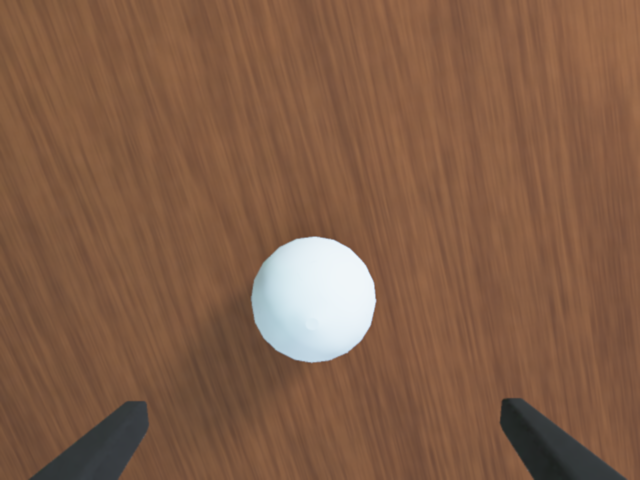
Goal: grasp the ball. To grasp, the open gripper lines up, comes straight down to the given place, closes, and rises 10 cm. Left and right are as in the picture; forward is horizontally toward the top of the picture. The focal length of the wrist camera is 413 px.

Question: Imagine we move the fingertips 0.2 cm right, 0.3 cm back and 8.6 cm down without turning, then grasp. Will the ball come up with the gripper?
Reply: Yes.

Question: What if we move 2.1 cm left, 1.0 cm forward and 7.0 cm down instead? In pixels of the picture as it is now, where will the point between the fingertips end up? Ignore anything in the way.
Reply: (275, 294)

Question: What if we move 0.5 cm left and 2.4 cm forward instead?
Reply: (305, 335)

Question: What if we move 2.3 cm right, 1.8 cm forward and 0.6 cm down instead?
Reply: (402, 344)

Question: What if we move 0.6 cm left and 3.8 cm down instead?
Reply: (306, 349)

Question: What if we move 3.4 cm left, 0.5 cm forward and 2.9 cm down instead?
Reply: (227, 347)

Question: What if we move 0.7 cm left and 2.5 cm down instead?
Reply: (301, 367)

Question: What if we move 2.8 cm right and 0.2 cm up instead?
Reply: (424, 418)
